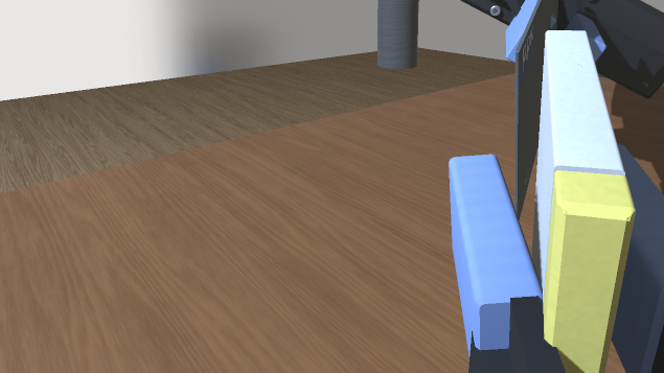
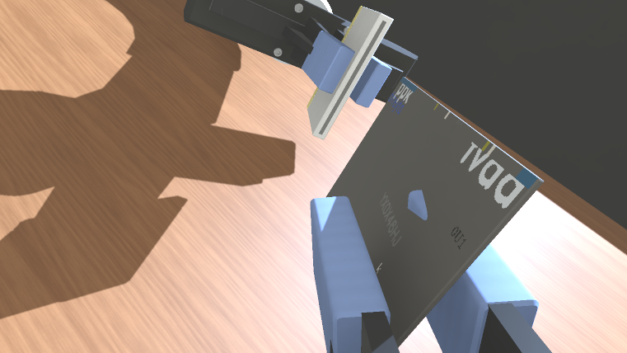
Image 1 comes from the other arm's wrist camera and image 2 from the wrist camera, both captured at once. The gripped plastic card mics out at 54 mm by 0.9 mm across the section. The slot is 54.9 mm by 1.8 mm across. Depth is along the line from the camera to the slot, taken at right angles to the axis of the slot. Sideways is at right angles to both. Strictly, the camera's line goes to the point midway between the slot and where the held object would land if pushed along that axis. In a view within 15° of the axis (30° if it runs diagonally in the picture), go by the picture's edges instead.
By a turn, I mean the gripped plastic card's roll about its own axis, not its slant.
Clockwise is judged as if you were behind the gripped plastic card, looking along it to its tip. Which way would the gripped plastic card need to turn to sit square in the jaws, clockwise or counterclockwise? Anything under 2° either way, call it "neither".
Counterclockwise
